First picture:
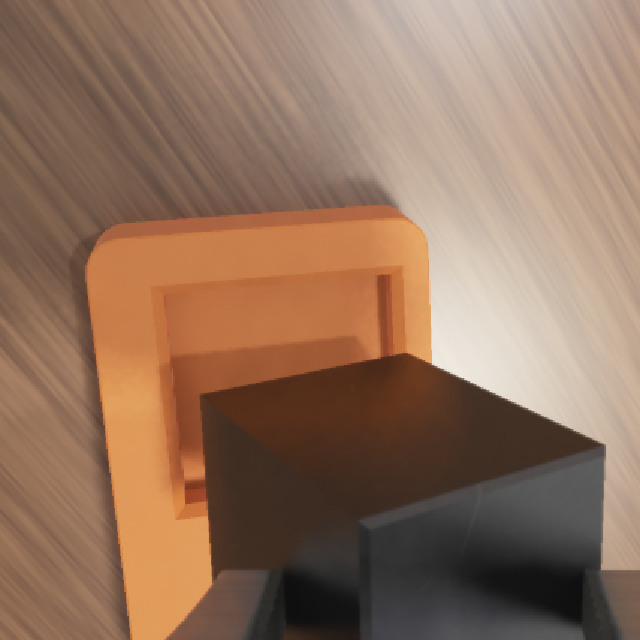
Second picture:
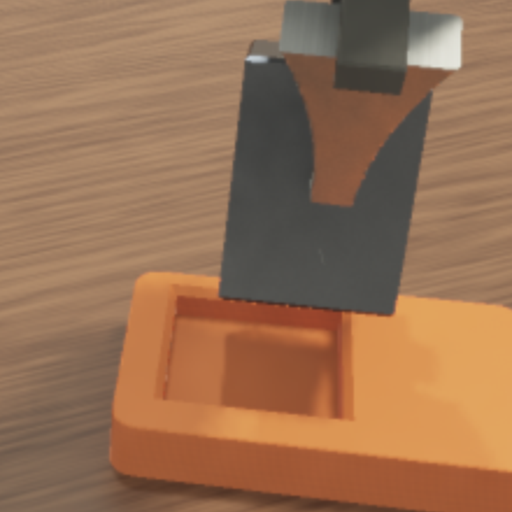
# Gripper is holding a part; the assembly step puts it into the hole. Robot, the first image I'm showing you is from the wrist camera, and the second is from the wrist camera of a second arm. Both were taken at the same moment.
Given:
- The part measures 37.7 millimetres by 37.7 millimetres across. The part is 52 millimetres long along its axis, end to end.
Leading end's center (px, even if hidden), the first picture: (311, 475)
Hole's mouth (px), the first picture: (288, 393)
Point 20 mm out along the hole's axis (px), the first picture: (300, 434)
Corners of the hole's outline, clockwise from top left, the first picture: (163, 296), (392, 276), (401, 479), (185, 509)
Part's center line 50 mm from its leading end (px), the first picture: (487, 613)
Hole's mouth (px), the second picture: (256, 348)
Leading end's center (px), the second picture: (303, 286)
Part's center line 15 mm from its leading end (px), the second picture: (312, 222)
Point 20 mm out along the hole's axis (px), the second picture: (267, 279)
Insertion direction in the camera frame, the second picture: [0.00, 0.74, 0.67]
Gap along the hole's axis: 18 mm
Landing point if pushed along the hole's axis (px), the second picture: (292, 347)
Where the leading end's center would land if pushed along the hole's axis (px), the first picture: (300, 434)

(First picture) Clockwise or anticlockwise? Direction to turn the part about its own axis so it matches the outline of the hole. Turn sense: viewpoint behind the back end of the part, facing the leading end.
Anticlockwise

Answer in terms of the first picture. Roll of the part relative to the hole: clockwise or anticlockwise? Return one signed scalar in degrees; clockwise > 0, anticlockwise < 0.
+2

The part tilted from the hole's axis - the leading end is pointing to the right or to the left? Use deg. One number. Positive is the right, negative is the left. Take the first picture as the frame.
-20

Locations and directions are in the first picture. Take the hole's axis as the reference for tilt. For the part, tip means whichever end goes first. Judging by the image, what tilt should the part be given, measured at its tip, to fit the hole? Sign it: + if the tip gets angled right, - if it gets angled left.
20°

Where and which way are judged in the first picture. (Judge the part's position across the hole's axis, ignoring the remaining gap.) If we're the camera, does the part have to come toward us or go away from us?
toward us

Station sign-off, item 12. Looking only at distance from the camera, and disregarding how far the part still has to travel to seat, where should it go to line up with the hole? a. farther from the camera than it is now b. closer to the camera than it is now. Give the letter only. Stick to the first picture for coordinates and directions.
b
